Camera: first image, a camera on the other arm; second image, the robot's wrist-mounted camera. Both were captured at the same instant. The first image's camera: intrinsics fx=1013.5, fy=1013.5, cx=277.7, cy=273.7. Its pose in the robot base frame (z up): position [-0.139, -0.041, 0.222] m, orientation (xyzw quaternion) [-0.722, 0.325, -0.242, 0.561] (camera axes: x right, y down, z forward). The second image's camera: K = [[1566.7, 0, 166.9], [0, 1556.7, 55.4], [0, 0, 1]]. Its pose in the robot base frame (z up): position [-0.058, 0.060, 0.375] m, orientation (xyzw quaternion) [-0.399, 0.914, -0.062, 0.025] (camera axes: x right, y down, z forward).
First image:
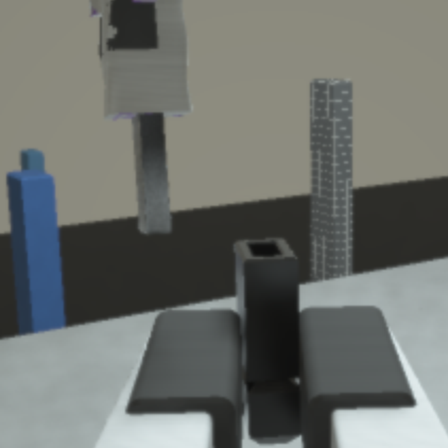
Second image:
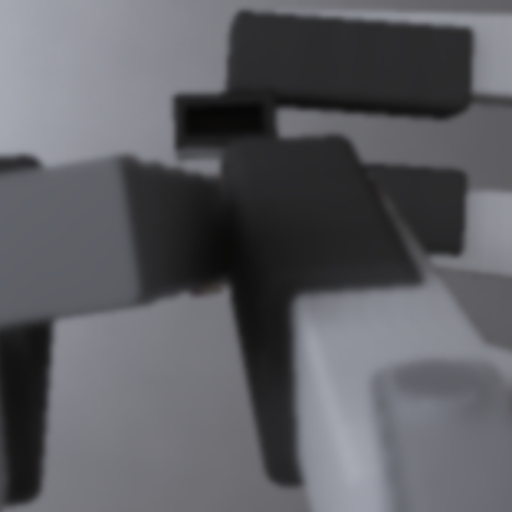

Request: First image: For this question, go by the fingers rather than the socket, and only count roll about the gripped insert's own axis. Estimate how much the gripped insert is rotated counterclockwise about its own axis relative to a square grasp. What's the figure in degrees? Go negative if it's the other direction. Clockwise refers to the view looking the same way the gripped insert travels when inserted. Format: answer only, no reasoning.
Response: 5

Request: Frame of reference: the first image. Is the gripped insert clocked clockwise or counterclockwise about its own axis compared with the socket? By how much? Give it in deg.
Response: counterclockwise, 7°

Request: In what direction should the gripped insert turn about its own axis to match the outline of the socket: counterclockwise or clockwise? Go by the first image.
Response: clockwise

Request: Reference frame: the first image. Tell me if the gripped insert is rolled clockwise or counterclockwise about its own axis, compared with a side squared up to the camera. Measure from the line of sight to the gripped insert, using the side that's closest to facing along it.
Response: counterclockwise

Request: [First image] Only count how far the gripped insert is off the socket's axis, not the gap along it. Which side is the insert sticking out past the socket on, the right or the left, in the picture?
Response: left

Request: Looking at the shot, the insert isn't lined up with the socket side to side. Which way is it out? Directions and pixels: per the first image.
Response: Left

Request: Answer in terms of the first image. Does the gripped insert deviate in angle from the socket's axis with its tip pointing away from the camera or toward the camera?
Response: toward

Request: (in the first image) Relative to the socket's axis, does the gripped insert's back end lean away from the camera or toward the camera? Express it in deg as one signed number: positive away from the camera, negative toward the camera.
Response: 7

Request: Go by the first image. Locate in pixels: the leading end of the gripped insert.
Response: (155, 232)

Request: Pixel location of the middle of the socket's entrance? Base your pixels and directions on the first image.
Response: (265, 248)

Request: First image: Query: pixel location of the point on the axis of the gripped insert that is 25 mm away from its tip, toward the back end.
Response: (140, 22)

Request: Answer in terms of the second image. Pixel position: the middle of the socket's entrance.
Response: (225, 119)

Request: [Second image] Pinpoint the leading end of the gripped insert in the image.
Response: (230, 233)

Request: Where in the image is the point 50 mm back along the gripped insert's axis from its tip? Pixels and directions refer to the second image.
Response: (161, 236)

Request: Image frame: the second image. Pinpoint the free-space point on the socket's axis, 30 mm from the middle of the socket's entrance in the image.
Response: (229, 92)

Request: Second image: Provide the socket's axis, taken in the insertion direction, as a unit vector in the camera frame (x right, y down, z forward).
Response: [0.02, 0.13, 0.99]

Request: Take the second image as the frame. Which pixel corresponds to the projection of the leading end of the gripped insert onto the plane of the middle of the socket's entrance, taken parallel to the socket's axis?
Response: (230, 234)

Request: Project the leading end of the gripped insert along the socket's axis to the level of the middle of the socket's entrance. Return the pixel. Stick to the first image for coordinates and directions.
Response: (156, 253)

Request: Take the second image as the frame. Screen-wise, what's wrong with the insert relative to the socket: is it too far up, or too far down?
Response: It's too far down on the screen.

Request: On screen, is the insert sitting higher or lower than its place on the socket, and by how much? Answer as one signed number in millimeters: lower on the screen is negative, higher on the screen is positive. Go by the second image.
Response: -13.3 mm
